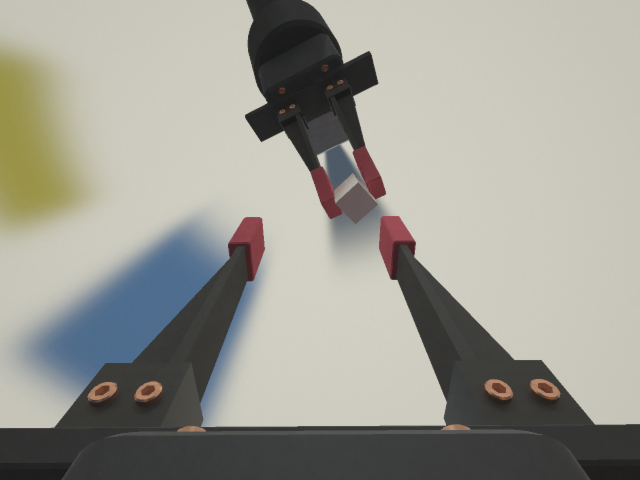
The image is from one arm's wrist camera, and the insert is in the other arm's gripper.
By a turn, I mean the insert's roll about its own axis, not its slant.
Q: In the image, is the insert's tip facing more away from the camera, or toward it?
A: Toward
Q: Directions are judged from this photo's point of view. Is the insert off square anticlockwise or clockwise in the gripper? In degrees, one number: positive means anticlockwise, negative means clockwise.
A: +19
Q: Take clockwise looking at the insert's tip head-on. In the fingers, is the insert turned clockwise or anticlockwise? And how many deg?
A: Anticlockwise, 19 degrees
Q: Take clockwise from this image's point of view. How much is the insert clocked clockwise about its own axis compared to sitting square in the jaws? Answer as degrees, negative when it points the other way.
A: -19
